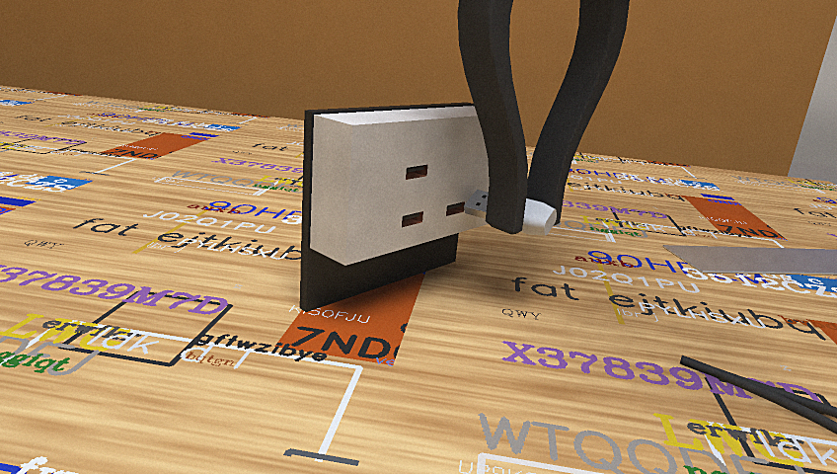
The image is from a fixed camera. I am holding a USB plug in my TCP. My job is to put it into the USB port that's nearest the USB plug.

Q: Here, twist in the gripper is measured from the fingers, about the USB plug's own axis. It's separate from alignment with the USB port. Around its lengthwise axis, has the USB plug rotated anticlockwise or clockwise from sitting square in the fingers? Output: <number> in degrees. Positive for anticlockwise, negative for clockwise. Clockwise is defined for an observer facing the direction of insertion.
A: 29
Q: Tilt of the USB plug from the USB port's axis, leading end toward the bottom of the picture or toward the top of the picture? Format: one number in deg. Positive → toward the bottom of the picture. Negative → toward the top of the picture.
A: 3
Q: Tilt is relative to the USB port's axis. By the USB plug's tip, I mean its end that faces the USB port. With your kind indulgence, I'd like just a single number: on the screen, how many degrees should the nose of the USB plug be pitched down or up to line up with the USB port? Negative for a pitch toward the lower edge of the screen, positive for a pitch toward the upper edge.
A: +3°
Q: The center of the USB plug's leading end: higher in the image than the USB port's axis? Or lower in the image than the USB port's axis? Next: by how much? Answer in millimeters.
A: higher, 5.3 mm
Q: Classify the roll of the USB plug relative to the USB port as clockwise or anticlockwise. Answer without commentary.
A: anticlockwise
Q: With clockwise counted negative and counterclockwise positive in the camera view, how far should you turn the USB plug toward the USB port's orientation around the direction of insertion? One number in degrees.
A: -29°
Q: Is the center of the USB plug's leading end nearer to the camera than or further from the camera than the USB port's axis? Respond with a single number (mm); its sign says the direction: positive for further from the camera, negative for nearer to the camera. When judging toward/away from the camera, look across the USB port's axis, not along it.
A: 6.3
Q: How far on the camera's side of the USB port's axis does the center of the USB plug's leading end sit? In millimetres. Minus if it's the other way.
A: -6.3
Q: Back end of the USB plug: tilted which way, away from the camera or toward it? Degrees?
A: Away from the camera, 8°
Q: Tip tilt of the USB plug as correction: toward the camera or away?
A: As correction, the tip should be tilted 8° away from the camera.
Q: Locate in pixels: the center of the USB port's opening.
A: [455, 208]
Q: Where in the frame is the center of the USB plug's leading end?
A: [470, 201]
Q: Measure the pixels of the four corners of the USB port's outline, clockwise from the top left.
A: [447, 205], [465, 201], [463, 211], [445, 216]
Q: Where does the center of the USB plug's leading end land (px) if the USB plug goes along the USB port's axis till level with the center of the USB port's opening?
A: [467, 200]
